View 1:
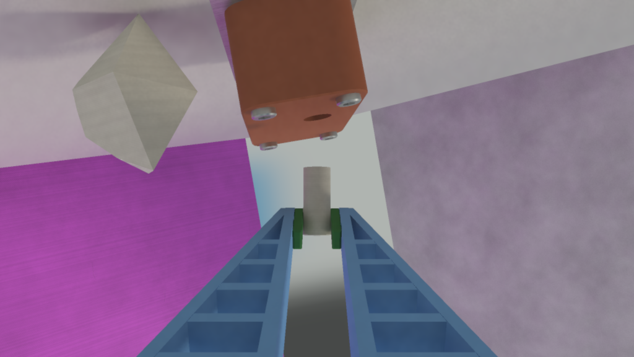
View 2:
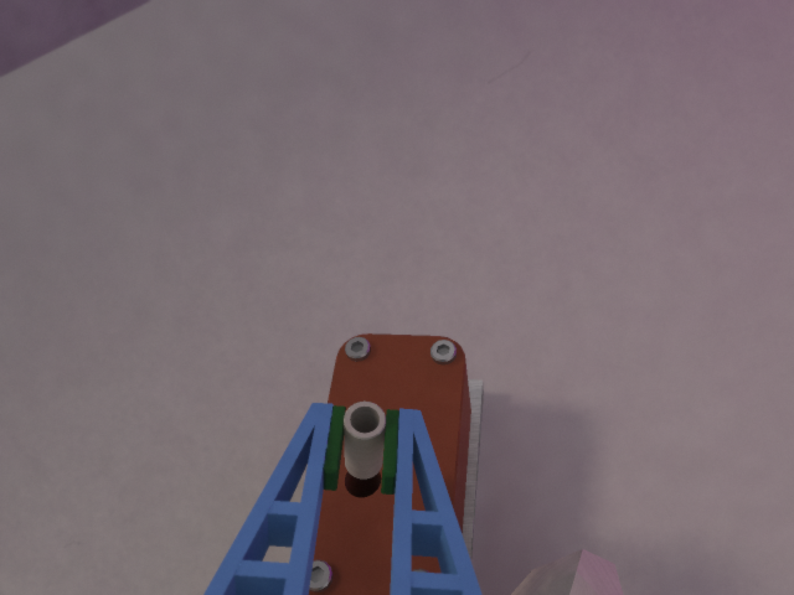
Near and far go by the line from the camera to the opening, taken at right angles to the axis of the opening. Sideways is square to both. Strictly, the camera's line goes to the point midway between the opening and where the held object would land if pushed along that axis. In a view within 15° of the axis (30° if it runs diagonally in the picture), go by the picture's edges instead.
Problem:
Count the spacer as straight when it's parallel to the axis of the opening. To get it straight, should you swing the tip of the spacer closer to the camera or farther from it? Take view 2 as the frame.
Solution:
closer
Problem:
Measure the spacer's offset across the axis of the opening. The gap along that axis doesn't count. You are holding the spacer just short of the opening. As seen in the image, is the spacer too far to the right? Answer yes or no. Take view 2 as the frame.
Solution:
Yes
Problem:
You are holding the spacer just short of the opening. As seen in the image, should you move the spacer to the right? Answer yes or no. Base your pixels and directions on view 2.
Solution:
No
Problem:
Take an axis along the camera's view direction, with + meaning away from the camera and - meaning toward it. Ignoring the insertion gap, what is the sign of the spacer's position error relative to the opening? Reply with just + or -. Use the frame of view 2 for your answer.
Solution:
-
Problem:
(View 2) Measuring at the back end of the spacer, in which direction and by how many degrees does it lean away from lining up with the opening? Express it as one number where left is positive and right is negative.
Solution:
-9°
